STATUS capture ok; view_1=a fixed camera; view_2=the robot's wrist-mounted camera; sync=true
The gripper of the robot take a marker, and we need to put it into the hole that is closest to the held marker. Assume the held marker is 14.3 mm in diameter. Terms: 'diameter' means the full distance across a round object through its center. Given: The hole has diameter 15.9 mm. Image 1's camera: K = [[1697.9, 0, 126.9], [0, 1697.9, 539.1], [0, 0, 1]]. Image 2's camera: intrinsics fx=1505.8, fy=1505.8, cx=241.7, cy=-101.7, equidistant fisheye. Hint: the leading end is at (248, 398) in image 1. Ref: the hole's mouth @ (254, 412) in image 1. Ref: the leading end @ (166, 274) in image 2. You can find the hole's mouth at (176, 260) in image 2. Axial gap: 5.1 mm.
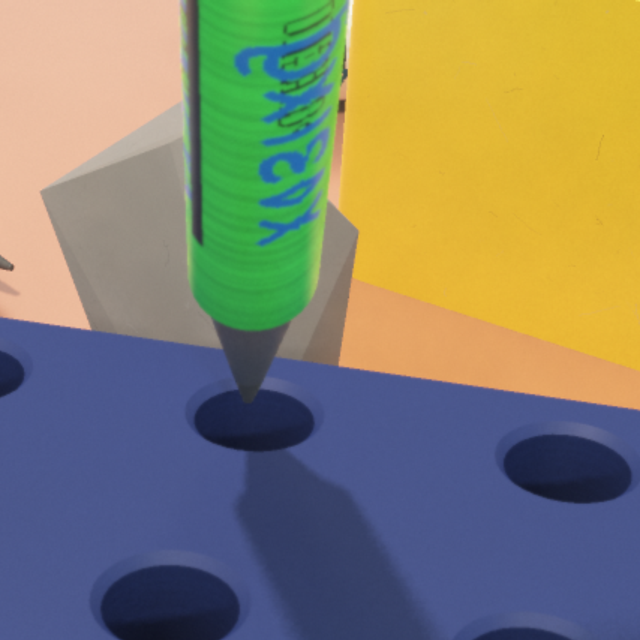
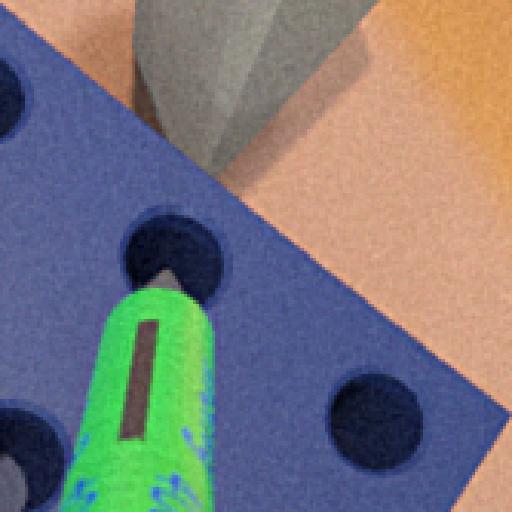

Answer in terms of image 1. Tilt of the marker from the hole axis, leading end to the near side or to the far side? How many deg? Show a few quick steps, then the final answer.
If it were straight, the marker would be seen about 58° from end-on
It's seen about 25° from end-on
Its rear end leans 58 - 25 = 33° to the near side, so its leading end points to the far side
Final answer: far side, 33 deg
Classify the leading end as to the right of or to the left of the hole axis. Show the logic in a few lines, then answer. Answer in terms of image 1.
Leading end at (248, 398), hole at (254, 412)
Gap along the axis ≈ 5.1 mm
Pushed straight in, it lands at (246, 431)
Its miss has a component of 6.8 px left
Scale that way ≈ 7.66 px/mm
Offset = 6.8 / 7.66 = 0.9 mm
Final answer: left
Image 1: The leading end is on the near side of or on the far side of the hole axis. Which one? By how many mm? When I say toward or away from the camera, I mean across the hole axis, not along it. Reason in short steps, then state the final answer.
Image 1: leading end at (248, 398), hole at (254, 412)
Image 2: leading end at (166, 274), hole at (176, 260)
Let g be the gap along the axis, d the offset away from image 1's camera, and s the offset to the right in image 1
s ≈ -0.9 mm
In image 1 it looks 1.8 mm out along the axis: 0.84 g + 0.54 d = 1.8
In image 2 it looks -2.7 mm out along the axis: 0.35 g + 0.9 d + 0.25 s = -2.7
Solving: g = 5.2 mm, d = -4.8 mm
Final answer: near side, 4.8 mm
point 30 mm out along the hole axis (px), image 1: (262, 203)
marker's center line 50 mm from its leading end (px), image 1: (256, 190)
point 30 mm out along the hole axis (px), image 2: (227, 204)
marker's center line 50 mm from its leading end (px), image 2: (153, 383)
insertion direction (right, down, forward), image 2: [-0.27, 0.47, 0.84]
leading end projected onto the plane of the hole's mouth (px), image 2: (159, 282)
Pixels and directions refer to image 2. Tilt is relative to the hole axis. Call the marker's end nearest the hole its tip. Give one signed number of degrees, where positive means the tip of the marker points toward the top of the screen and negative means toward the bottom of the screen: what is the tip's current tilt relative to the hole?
30
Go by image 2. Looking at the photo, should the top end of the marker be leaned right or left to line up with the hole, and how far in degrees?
Right, 13°
